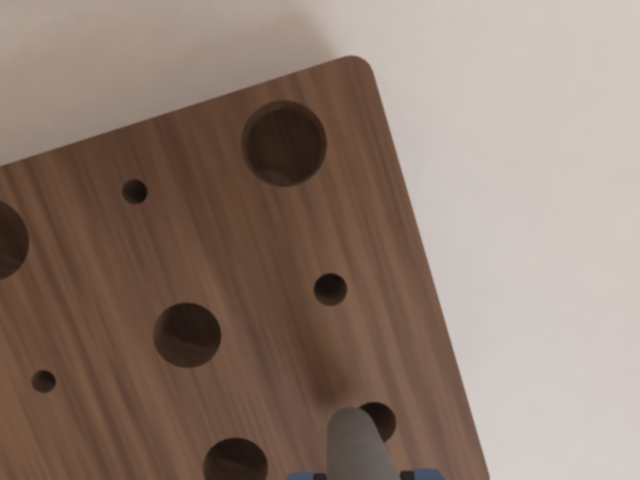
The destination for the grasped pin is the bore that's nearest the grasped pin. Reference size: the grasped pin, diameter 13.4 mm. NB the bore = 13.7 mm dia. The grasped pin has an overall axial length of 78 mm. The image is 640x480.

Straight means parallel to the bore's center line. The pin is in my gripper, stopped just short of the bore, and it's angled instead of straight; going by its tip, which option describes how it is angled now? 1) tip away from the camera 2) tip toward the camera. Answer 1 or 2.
1
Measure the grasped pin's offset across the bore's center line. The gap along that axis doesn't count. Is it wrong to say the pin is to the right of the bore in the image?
Yes
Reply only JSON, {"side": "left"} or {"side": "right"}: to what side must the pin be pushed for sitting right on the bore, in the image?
{"side": "right"}
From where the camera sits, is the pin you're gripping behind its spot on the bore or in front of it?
In front
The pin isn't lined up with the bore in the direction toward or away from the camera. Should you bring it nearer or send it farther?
Farther
